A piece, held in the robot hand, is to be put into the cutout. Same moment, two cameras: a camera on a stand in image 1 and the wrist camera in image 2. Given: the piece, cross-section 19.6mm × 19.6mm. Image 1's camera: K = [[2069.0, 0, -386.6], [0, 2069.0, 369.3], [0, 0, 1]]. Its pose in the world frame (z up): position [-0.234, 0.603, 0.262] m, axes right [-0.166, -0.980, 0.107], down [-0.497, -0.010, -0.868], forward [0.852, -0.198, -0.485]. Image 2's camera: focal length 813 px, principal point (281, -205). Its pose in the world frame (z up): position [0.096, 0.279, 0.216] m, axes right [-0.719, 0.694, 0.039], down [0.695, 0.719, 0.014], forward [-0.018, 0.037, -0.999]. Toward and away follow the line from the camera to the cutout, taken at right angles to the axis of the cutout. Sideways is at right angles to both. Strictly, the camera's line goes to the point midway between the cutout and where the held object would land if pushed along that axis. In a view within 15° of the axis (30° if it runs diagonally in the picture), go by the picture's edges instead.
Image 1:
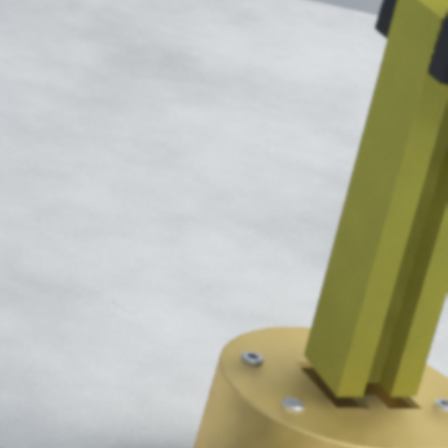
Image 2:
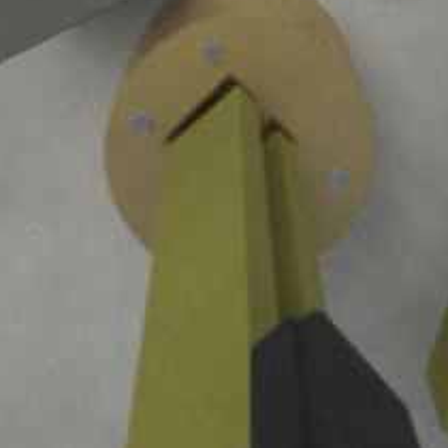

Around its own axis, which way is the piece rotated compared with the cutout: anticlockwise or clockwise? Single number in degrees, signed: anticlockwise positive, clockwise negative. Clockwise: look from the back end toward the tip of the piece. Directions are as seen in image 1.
-3
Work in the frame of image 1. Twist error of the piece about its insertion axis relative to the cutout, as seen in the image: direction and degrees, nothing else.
clockwise 3°
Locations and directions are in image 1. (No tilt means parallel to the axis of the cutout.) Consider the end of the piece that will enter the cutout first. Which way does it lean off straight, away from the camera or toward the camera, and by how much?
Away from the camera, 2°
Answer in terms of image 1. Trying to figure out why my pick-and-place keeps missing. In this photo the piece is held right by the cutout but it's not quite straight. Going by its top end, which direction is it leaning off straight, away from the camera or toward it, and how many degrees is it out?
Toward the camera, 2°
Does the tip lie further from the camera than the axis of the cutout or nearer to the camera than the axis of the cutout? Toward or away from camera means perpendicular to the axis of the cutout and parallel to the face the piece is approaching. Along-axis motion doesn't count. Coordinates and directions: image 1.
Nearer
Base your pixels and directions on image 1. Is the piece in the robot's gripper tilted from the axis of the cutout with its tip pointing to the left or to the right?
Right
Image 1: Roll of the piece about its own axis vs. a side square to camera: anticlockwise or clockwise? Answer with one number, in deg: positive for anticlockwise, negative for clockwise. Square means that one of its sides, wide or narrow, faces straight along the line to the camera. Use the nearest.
31
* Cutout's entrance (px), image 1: (357, 385)
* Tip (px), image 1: (359, 375)
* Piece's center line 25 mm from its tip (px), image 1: (385, 282)
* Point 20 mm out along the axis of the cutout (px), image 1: (381, 310)
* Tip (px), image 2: (233, 148)
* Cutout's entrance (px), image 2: (229, 141)
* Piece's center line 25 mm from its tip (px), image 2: (235, 212)
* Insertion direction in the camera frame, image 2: [-0.04, -0.01, 1.00]
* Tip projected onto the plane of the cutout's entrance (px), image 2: (233, 142)
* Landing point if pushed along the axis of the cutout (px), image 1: (355, 386)
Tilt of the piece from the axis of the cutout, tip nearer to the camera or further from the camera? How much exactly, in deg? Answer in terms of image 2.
Nearer, 2°
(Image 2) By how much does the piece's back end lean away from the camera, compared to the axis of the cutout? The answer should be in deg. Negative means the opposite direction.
2
